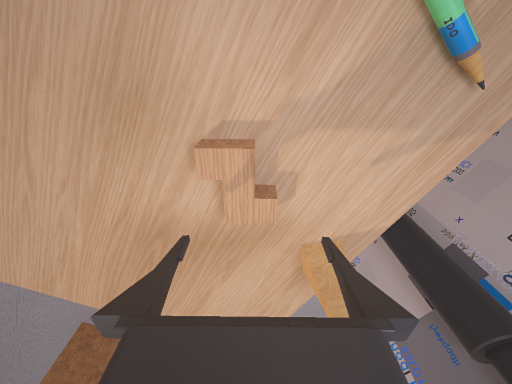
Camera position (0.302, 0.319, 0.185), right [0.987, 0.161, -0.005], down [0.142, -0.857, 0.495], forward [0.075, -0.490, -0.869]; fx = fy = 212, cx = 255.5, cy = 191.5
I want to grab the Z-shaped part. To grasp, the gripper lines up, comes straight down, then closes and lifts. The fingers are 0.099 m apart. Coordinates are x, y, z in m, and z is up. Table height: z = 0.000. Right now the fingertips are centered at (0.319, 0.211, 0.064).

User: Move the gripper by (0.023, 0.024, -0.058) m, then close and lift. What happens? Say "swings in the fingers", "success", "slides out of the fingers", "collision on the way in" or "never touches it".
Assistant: collision on the way in

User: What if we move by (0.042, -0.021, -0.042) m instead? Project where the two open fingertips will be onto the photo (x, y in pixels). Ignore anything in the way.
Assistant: (244, 230) and (344, 231)

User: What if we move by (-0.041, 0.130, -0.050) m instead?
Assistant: (149, 25) and (303, 26)

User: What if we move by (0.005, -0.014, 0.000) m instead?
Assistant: (196, 251) and (322, 252)

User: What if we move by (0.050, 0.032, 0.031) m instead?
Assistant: (264, 244) and (437, 245)

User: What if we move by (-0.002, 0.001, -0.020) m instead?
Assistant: (194, 220) and (313, 221)

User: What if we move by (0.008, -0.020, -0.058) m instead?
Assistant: (212, 215) and (308, 216)

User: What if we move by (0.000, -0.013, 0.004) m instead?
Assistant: (188, 253) and (317, 255)
